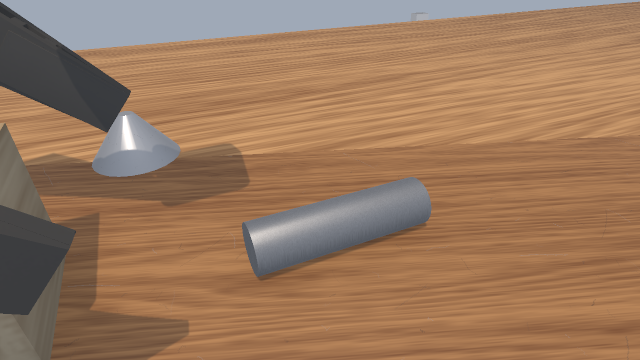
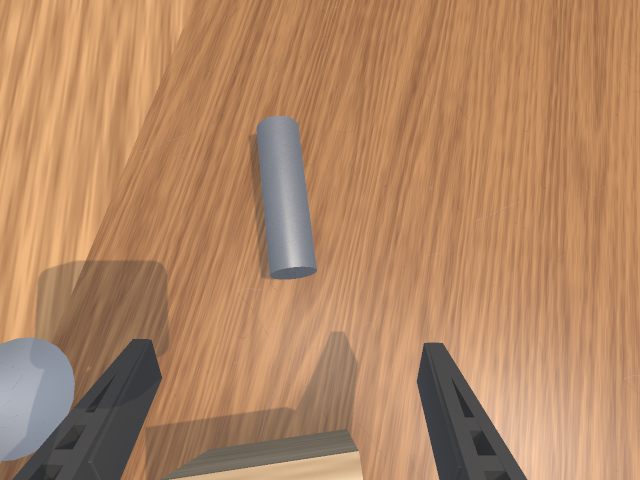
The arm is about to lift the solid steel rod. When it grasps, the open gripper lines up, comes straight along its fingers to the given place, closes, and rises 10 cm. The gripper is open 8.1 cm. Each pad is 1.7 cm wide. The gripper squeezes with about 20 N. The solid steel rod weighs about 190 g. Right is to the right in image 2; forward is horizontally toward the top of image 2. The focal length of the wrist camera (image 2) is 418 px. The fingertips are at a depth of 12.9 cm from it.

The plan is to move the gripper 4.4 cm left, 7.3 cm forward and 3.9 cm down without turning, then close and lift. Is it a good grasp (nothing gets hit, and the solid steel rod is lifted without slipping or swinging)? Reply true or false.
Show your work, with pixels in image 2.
Open fingertips: (113, 196) and (291, 198)
Their height above the table: 1.4 cm
Way in: a finger hits the solid steel rod at (290, 238).
Answer: false

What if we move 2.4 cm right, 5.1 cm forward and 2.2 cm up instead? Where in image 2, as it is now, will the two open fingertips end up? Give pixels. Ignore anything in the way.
(232, 177) and (506, 179)
